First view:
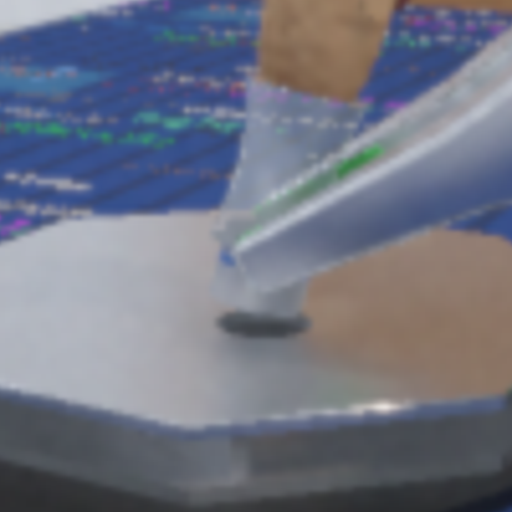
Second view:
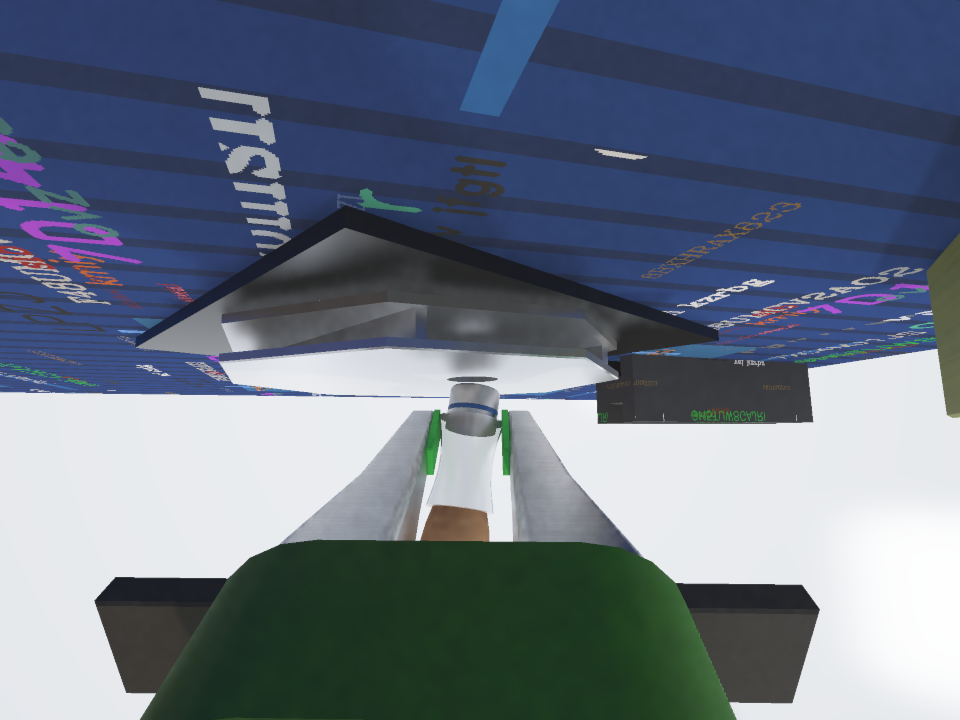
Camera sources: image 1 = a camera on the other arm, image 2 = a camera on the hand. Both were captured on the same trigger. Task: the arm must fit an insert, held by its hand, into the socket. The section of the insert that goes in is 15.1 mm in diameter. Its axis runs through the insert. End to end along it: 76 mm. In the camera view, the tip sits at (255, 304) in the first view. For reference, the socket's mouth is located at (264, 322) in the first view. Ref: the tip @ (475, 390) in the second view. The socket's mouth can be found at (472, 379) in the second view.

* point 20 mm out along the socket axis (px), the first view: (264, 202)
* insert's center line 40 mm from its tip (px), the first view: (313, 62)
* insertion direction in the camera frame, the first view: [-0.01, 0.98, 0.22]
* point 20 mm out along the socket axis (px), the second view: (472, 445)
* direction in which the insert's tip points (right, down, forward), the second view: [0.12, -0.93, 0.35]
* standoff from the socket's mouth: 3.3 mm
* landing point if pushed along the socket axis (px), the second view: (475, 379)
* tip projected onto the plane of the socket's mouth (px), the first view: (254, 324)
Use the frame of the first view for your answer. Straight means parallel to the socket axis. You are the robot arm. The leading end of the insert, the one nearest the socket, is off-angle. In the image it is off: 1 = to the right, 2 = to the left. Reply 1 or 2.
2
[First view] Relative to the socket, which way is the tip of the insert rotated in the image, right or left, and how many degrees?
Left, 13 degrees
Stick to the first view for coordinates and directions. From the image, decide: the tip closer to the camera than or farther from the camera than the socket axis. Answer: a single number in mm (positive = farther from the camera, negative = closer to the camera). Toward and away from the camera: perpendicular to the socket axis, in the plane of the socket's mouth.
-0.7
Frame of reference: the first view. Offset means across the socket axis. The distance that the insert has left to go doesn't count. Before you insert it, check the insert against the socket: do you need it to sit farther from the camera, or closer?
Farther
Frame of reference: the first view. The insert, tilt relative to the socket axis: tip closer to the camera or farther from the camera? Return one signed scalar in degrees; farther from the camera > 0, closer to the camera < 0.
-6
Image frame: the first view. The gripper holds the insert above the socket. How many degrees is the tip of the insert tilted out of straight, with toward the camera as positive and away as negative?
+6°
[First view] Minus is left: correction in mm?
1.5 mm
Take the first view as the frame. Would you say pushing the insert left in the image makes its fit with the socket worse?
Yes
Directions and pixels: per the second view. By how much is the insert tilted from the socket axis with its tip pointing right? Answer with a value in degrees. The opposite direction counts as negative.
8
